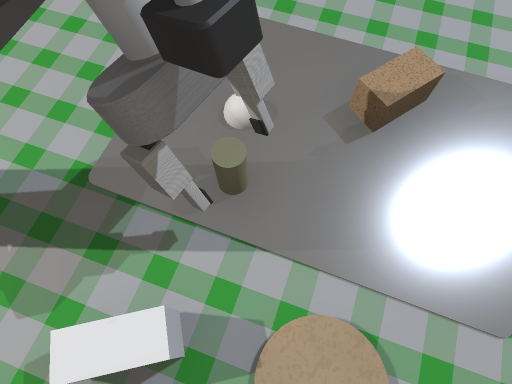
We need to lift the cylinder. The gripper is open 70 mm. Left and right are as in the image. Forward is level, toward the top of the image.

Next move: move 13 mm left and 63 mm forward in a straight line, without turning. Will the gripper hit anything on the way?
No.
